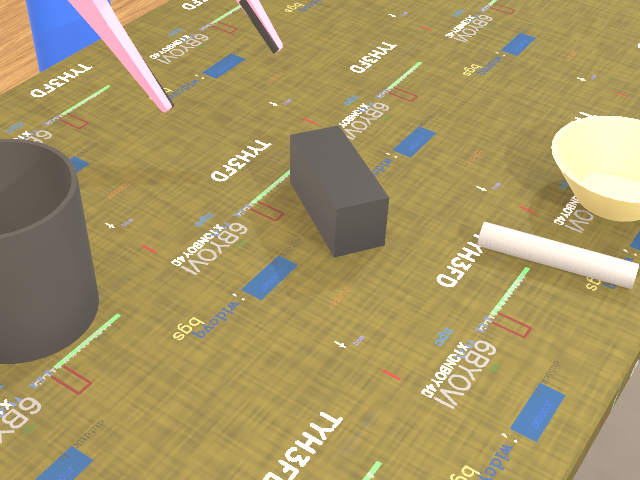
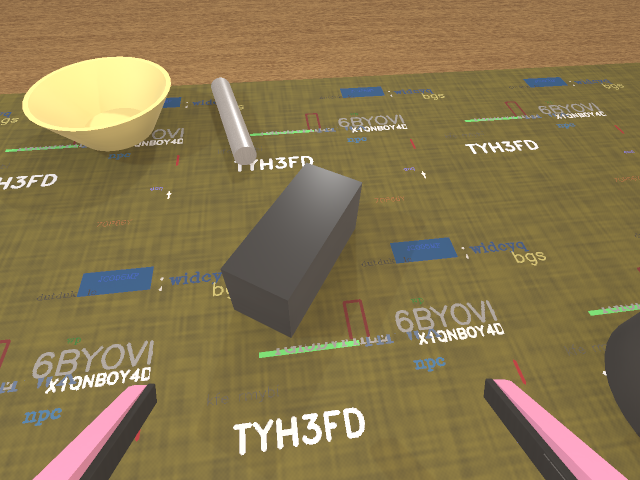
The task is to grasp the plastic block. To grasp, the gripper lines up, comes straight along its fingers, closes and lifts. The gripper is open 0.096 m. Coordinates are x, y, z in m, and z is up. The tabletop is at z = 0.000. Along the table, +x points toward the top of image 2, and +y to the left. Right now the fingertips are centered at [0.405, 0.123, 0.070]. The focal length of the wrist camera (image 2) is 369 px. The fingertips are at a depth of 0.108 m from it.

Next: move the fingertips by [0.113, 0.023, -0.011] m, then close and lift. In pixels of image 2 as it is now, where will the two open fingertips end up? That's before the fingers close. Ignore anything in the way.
[178, 163] and [369, 164]

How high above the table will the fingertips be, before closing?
0.059 m

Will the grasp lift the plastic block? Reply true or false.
false
